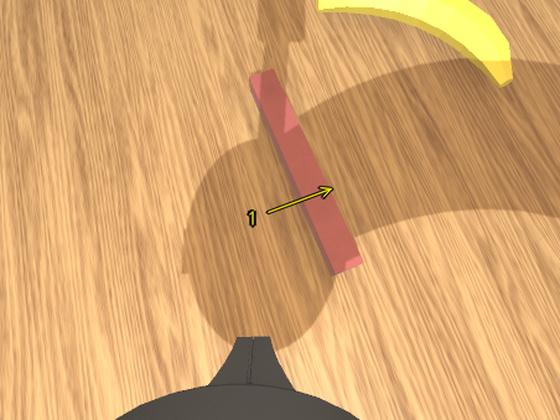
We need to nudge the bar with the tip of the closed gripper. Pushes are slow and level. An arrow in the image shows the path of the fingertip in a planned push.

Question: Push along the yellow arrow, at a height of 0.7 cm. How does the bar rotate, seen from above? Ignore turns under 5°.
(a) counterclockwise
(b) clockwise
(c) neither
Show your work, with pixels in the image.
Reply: The push goes from [267, 212] to [331, 188].
In the image, it goes mostly right.
The center of mass is at [300, 166].
The push's line passes below the center of mass.
Pushing right, below the center of mass, turns it counterclockwise.
Answer: a
